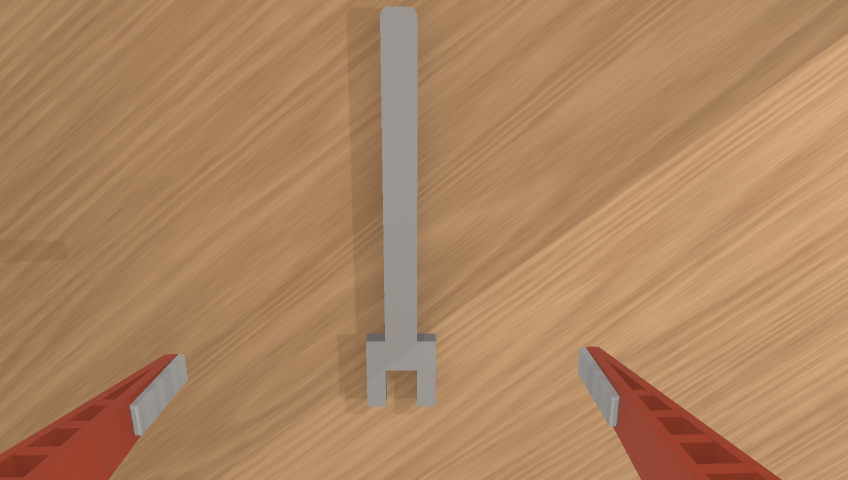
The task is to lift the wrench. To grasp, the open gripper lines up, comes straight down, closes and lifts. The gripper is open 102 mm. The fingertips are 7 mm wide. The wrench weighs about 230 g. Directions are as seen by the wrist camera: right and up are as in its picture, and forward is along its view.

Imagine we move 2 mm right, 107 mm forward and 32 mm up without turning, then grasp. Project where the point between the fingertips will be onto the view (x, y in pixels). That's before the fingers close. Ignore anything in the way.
(405, 240)

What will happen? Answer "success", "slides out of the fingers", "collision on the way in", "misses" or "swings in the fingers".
success
